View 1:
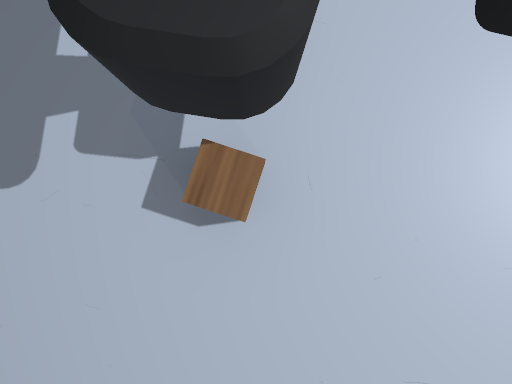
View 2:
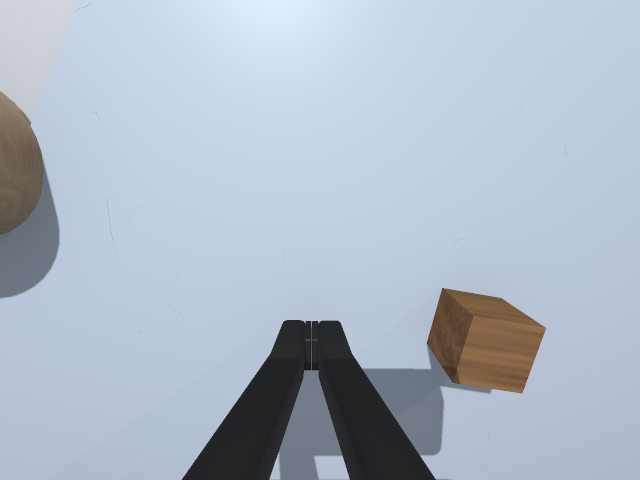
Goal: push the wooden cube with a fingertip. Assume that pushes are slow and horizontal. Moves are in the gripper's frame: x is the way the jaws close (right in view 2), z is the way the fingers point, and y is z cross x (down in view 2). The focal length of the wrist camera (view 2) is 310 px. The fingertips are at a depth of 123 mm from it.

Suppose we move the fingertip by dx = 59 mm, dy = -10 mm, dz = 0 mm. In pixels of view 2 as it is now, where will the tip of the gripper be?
(462, 311)

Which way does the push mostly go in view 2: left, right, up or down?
right

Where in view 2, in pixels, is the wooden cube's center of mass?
(479, 336)

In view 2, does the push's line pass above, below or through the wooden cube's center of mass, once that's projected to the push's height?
Above it

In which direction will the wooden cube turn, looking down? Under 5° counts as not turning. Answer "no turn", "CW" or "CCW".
CW
